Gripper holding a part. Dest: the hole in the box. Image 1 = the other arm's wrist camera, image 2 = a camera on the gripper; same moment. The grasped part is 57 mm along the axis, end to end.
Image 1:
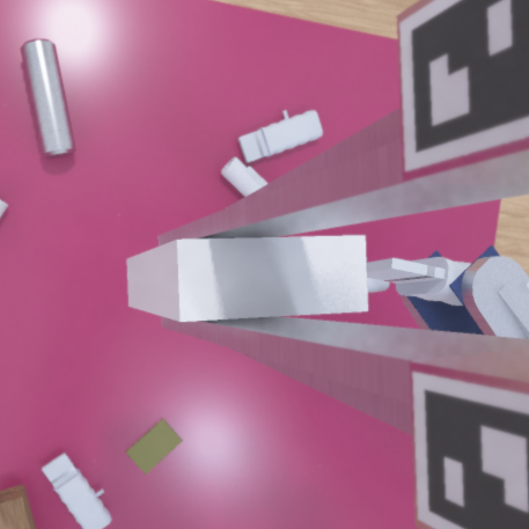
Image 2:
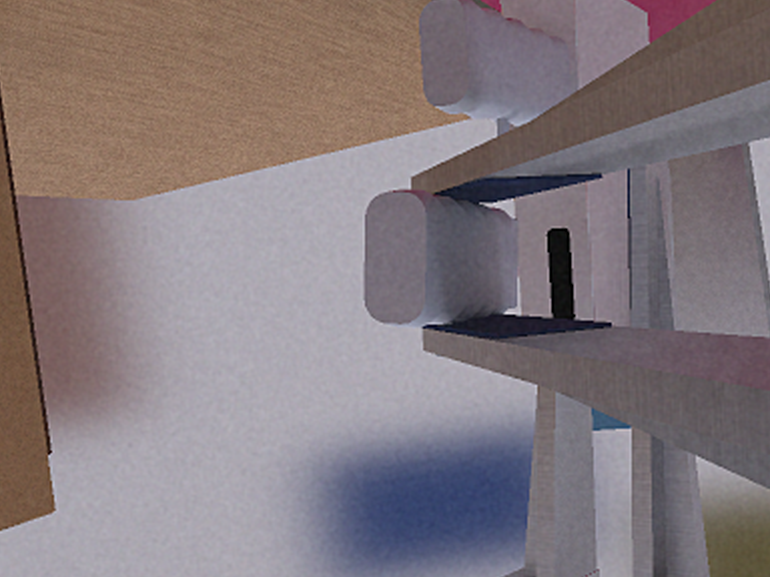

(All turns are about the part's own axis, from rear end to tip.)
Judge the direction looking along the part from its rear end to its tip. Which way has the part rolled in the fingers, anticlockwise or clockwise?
Clockwise
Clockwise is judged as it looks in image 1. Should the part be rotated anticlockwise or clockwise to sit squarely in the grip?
Clockwise
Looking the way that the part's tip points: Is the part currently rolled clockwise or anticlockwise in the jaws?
Clockwise
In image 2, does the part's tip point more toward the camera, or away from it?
Away
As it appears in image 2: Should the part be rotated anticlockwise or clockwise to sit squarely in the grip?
Anticlockwise
